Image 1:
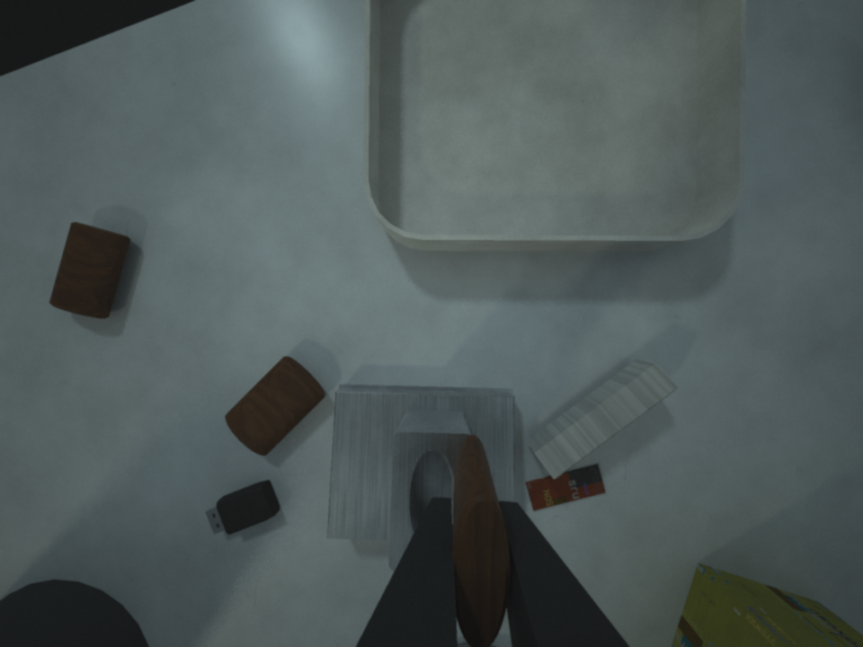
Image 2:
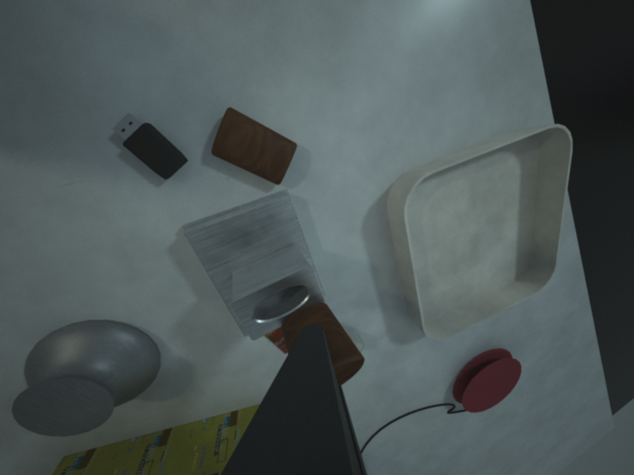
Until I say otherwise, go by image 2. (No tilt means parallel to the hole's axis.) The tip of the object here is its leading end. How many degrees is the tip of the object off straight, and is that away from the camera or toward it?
4°, away from the camera

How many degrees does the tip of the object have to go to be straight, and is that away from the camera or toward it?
4°, toward the camera

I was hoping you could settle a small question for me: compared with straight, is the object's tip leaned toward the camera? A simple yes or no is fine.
No

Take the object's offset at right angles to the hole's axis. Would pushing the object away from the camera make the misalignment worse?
Yes

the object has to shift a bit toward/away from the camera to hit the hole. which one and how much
toward, 15.3 mm

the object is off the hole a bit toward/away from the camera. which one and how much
away, 15.3 mm

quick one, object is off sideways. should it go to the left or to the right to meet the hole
to the left
